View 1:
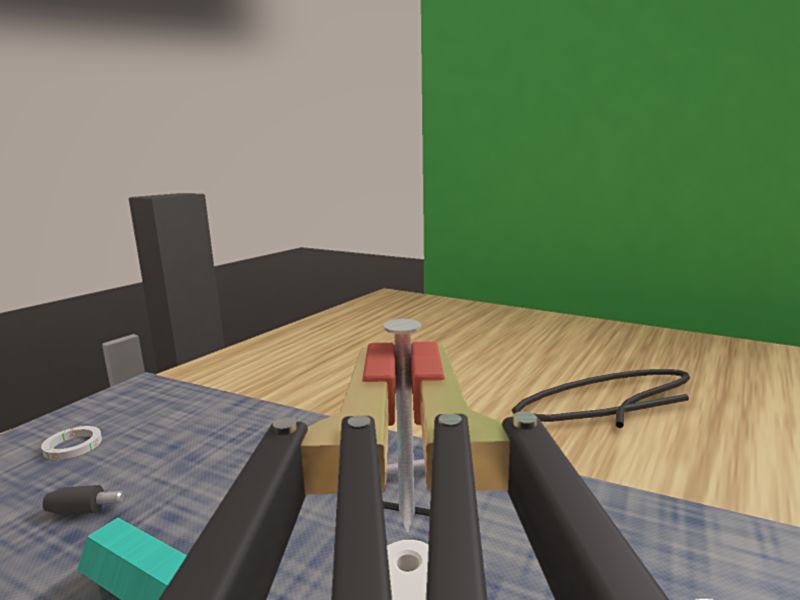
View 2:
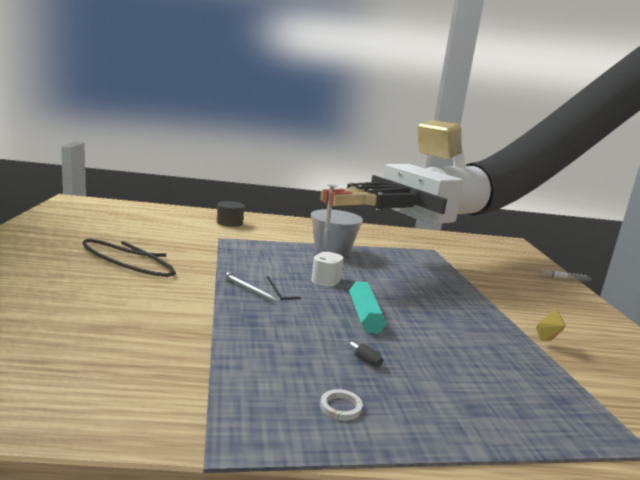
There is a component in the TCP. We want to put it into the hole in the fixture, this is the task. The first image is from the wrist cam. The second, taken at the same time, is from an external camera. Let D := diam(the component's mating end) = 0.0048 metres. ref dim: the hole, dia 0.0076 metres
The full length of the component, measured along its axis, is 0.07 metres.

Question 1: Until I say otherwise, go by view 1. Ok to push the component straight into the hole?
Yes. It's lined up and straight, so guide it straight in.
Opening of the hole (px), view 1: (407, 560)
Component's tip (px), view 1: (407, 531)
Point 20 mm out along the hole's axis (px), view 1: (406, 508)
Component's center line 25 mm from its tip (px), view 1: (405, 463)
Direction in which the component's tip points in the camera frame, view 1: [0.03, 0.96, 0.28]
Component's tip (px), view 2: (324, 248)
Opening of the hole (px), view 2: (323, 258)
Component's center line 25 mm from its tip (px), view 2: (327, 226)
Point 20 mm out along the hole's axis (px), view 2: (325, 241)
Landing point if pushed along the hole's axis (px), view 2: (323, 258)
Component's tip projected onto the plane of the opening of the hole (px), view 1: (408, 560)
